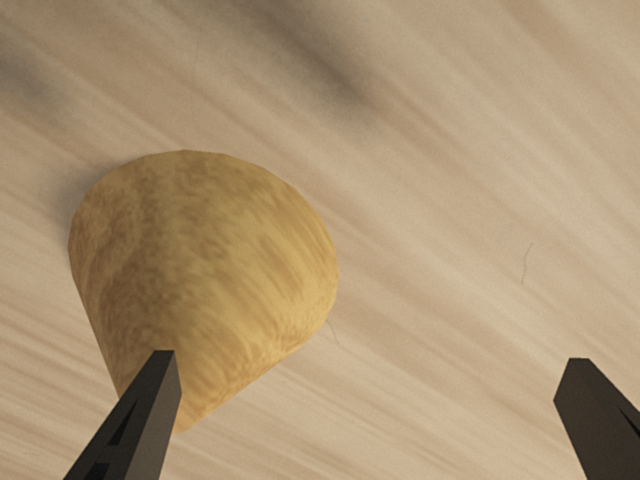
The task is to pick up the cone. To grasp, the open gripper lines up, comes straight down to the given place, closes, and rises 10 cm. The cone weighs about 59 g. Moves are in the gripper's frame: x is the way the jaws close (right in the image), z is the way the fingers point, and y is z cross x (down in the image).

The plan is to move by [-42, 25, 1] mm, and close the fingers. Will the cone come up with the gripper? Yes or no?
No
